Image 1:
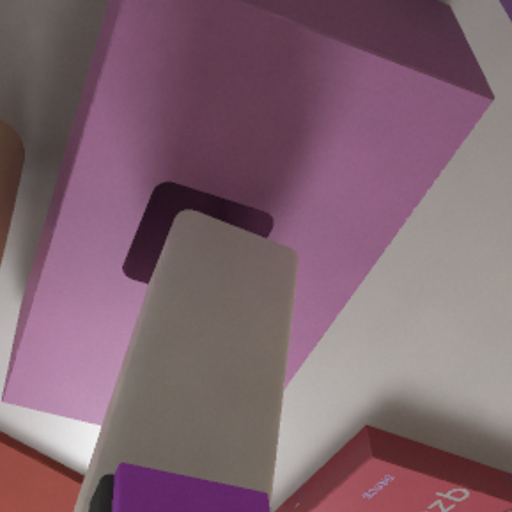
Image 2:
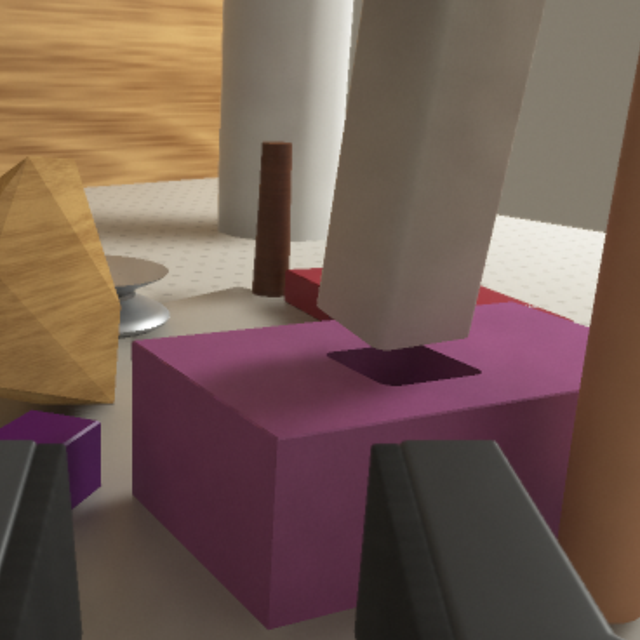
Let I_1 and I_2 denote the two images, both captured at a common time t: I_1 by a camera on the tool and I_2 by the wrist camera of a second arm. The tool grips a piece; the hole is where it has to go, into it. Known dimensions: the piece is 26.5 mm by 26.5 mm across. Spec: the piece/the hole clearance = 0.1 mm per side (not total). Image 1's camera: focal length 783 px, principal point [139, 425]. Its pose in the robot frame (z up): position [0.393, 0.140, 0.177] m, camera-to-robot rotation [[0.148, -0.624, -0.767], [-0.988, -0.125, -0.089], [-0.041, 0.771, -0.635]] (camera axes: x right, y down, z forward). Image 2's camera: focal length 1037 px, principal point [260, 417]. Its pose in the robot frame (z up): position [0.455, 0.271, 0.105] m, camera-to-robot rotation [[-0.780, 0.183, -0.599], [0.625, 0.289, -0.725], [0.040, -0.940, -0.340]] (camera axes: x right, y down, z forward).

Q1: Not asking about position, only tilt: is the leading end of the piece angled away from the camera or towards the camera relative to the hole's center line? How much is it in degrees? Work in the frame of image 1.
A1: 5° away

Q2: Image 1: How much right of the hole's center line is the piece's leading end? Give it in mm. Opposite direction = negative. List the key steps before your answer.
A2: Leading end at [218, 279], hole at [195, 247]
Gap along the axis ≈ 8.8 mm
Pushed straight in, it lands at [217, 253]
Its miss has a component of 21.6 px right
Scale that way ≈ 4.63 px/mm
Offset = 21.6 / 4.63 = 4.7 mm
=> +4.7

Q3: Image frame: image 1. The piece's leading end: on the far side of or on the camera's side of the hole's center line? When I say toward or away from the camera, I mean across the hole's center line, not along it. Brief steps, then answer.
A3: Image 1: leading end at [218, 279], hole at [195, 247]
Image 2: leading end at [392, 319], hole at [402, 363]
Let g be the gap along the axis, d the offset away from image 1's camera, and s the offset to the right in image 1
s ≈ 4.7 mm
In image 1 it looks 6.7 mm out along the axis: 0.61 g + 0.79 d - 0.02 s = 6.7
In image 2 it looks 9.5 mm out along the axis: 0.96 g + 0.25 d + 0.14 s = 9.5
Solving: g = 8.7 mm, d = 1.9 mm
=> Far side

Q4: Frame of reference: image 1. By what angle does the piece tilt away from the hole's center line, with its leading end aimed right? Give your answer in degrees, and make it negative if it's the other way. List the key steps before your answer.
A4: Leading end at [218, 279]
50 mm back along its center line: [178, 455]
If it were straight, that would be at [225, 472]
The difference has a component of 46.3 px left
At about 5.95 px/mm, that's 46.3 / 5.95 = 7.8 mm
Its rear end leans asin(7.8 / 50) = 9° that way, so its leading end points right
=> +9

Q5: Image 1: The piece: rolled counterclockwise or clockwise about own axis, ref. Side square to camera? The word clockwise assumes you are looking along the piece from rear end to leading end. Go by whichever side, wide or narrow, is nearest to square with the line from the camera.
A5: Clockwise
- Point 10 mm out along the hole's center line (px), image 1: [196, 277]
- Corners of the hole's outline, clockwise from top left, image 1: [158, 177], [279, 216], [228, 307], [118, 275]
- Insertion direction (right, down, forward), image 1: [0.04, -0.77, 0.64]
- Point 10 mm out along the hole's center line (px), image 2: [406, 319]
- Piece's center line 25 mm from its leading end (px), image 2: [412, 212]
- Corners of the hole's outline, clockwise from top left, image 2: [320, 353], [414, 342], [488, 373], [388, 387]
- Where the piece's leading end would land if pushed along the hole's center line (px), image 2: [388, 357]
